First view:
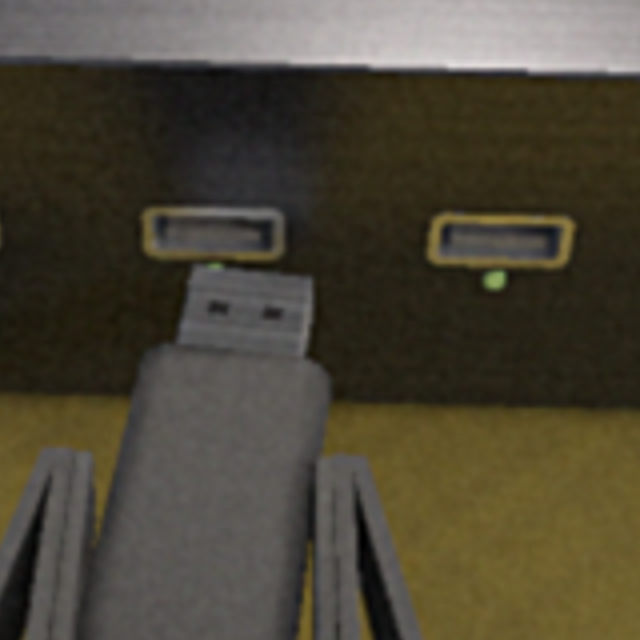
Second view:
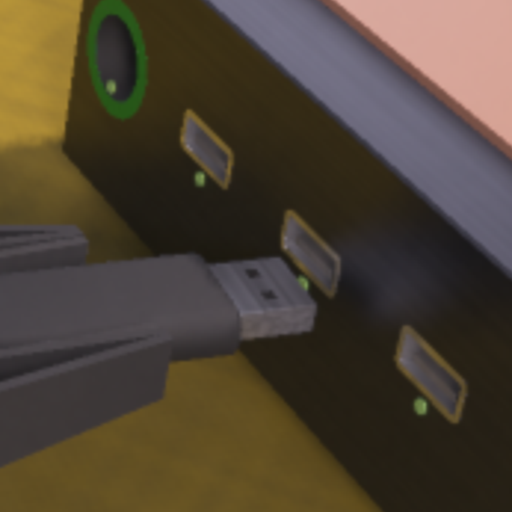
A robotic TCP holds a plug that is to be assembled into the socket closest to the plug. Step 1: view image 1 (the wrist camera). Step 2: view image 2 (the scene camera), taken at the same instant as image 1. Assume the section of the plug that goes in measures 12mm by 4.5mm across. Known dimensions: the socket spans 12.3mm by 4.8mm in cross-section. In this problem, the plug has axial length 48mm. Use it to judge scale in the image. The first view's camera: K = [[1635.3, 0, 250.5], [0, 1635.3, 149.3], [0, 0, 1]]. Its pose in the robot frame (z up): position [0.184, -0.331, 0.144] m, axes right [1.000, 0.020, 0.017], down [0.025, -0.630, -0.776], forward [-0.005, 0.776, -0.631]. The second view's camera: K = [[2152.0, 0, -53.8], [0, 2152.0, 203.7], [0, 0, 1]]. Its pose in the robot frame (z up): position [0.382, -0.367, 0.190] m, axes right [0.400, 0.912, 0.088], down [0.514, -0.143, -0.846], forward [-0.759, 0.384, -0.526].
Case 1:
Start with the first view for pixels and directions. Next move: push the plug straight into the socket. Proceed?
No. Swing the plug's rear end 6.6 deg right, pivoting on its tip. Move the plug 4 mm left and 3 mm toward the camera. Then guide it straight in.
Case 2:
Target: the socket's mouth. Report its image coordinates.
(213, 233)
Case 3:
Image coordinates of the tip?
(253, 286)
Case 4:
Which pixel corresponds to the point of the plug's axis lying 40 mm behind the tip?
(188, 625)
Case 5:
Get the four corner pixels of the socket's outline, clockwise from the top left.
(152, 214), (274, 217), (273, 252), (153, 249)
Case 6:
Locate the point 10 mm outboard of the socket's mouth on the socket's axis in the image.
(209, 302)
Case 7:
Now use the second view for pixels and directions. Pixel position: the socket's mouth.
(310, 252)
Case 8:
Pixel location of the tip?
(296, 293)
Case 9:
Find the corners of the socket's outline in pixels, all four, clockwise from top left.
(289, 215), (337, 262), (330, 291), (284, 243)
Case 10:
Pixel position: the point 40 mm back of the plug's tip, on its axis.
(20, 325)
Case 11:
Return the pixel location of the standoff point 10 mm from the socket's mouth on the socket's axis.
(248, 264)
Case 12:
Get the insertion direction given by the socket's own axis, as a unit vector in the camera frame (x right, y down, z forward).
[0.91, -0.14, 0.38]
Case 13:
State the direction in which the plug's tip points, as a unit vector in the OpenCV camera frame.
[0.95, -0.09, 0.29]
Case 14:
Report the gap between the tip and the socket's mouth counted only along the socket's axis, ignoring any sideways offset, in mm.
4 mm
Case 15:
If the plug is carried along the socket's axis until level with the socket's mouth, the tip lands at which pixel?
(321, 288)
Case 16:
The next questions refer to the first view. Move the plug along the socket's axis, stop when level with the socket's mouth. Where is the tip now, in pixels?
(254, 258)
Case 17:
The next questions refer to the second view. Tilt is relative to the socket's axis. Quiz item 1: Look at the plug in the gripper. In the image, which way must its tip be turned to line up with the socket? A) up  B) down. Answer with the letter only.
A
